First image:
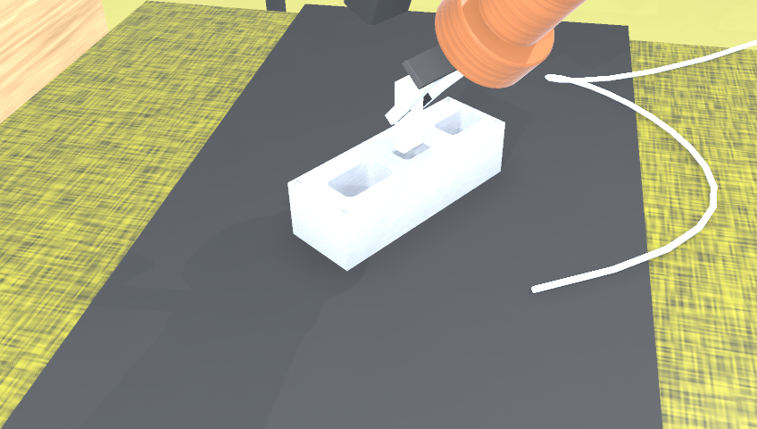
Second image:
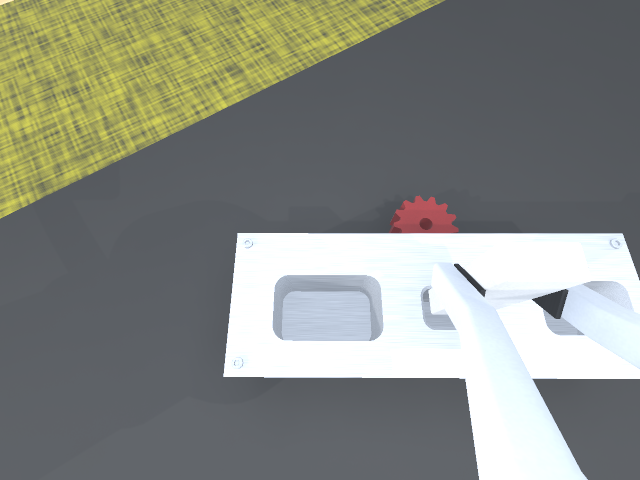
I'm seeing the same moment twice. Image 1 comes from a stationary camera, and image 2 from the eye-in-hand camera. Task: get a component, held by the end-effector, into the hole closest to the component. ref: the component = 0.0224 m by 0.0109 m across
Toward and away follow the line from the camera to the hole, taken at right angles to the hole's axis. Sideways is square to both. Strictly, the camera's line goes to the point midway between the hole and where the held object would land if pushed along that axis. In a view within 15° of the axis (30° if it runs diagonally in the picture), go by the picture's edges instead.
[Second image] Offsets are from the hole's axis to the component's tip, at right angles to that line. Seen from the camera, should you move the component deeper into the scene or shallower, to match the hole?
Deeper
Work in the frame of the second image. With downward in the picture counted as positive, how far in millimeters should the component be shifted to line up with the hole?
+2.4 mm
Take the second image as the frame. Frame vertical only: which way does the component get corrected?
Toward the bottom
